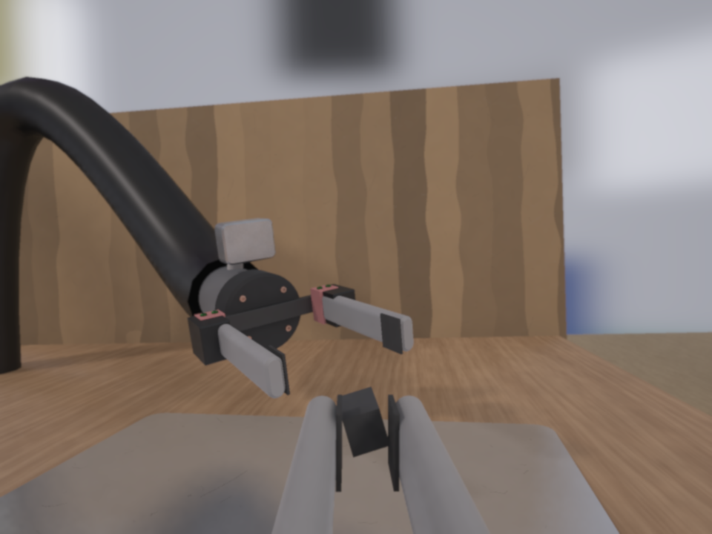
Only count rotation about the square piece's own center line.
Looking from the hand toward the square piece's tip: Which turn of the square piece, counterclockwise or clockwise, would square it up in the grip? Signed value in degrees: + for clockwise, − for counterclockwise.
17
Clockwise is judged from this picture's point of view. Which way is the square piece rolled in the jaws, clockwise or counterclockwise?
Counterclockwise
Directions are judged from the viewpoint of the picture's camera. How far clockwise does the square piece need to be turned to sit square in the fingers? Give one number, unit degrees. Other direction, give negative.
17
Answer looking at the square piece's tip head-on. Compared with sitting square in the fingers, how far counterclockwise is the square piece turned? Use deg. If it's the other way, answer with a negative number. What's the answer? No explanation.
-17
